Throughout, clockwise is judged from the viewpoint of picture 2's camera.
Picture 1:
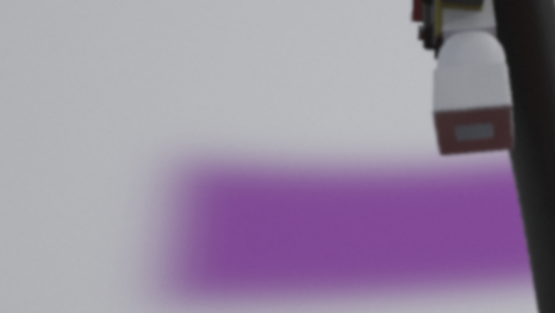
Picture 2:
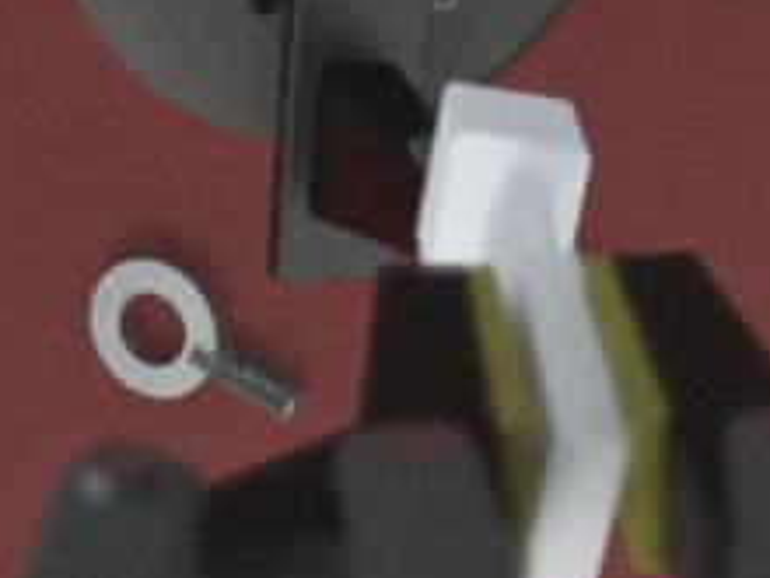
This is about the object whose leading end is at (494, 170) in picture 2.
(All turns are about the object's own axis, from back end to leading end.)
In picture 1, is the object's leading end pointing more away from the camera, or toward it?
toward
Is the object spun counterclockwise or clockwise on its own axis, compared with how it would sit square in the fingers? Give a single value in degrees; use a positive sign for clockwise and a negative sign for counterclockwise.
12
